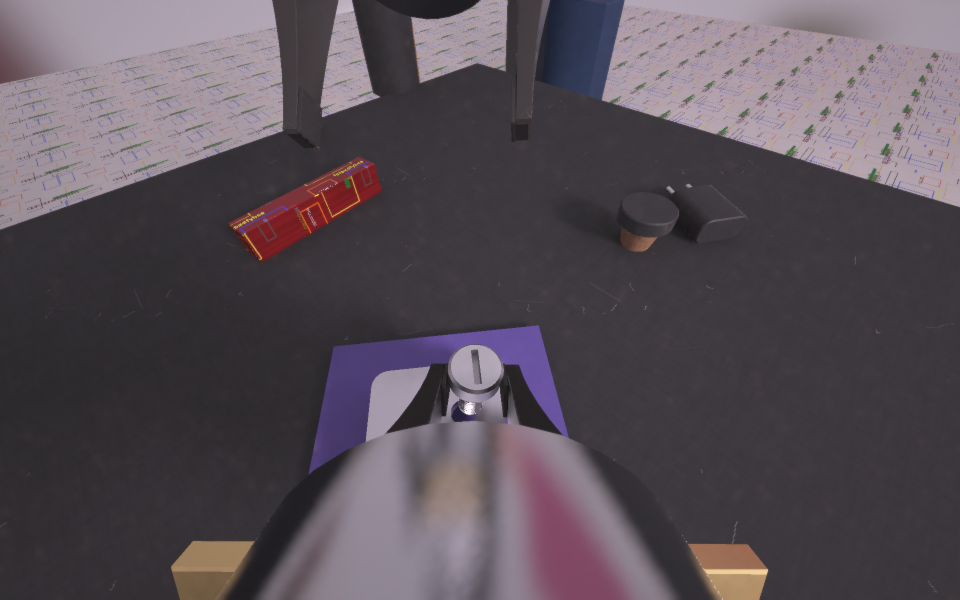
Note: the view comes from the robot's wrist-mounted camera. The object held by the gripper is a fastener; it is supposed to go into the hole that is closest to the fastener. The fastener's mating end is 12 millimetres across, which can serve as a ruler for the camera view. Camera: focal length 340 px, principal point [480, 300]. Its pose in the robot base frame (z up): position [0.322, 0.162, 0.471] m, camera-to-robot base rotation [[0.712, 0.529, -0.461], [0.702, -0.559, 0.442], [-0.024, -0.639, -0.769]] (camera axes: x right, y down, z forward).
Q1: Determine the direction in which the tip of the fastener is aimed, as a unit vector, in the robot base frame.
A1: [-0.08, -0.08, -0.99]
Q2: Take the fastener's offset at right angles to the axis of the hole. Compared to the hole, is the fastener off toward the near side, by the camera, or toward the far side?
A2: Toward the far side, 3.4 mm.
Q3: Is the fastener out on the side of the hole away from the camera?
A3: Yes
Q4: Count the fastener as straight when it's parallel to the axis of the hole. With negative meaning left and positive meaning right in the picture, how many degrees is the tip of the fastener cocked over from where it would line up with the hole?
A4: -6°
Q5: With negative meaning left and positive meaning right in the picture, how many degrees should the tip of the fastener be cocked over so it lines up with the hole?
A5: 6°
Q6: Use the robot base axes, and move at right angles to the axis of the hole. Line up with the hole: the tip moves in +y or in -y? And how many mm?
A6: -y, 5.0 mm
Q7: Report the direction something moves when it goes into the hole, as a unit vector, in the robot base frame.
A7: [0.00, 0.00, -1.00]
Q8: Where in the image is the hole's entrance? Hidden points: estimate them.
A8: [463, 412]
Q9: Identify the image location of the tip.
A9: [470, 403]
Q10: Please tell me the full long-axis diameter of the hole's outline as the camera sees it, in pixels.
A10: 26 px
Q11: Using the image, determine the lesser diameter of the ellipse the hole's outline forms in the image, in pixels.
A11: 25 px
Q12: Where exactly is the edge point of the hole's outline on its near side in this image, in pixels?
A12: [465, 425]
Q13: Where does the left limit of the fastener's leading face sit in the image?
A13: [458, 404]
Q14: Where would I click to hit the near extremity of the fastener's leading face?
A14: [471, 415]
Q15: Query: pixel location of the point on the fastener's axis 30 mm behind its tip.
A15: [474, 374]
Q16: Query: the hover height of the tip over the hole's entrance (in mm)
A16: 0.7 mm
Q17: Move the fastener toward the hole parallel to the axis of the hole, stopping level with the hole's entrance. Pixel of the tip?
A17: [470, 404]
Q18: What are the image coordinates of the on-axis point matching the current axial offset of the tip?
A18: [463, 411]
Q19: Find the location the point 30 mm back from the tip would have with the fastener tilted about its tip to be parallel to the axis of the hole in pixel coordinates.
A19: [467, 374]
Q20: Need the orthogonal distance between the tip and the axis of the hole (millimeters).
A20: 5.1 mm
